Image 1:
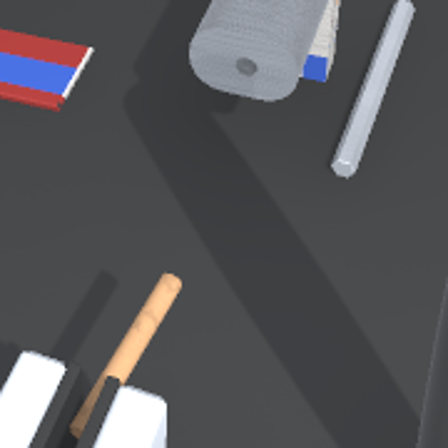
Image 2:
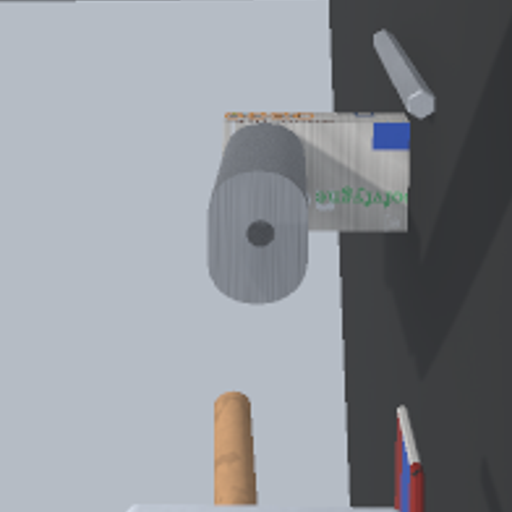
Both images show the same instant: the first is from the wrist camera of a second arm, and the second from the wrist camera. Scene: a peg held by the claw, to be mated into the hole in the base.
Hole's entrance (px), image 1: (246, 67)
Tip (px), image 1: (172, 280)
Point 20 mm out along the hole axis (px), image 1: (222, 120)
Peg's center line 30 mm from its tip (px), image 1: (96, 406)
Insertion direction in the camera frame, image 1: [0.39, -0.56, 0.73]
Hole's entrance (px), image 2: (260, 234)
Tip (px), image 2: (232, 406)
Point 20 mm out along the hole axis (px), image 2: (256, 275)
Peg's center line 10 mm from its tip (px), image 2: (234, 471)
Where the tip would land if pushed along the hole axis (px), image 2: (255, 213)
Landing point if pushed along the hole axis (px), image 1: (263, 67)
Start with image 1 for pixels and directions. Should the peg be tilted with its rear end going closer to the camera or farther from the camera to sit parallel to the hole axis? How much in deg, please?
Closer, 8°
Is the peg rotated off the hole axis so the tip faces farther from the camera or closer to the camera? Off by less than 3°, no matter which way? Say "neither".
Closer
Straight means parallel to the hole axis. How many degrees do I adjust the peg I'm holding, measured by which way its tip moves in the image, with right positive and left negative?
-7°
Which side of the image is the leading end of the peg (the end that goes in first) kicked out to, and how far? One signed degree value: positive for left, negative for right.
-7°
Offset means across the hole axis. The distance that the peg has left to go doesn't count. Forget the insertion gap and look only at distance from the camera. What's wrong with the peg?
Too close to the camera.
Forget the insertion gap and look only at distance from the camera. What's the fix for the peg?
Move it away from the camera.
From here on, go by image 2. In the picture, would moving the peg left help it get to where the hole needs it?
No
